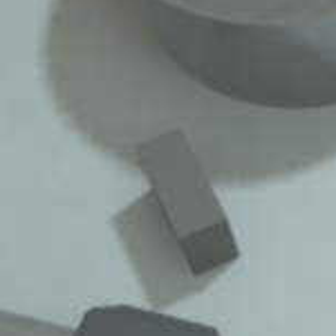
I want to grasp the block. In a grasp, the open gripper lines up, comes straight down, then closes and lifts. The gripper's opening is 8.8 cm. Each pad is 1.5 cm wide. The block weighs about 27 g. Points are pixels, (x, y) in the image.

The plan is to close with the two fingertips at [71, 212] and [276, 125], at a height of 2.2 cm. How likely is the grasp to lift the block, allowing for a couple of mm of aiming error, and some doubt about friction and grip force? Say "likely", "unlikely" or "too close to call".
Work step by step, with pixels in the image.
Way in: clear.
The fingers overlap it by 0.8 cm from their tips.
Width at the pads: 1.9 cm
Once gripped, the pads press on it head-on.
Weight: about 27 g
Center of mass: [187, 202], 1.2 cm horizontally from the middle of where it's gripped
The pads can hold that.
Answer: likely
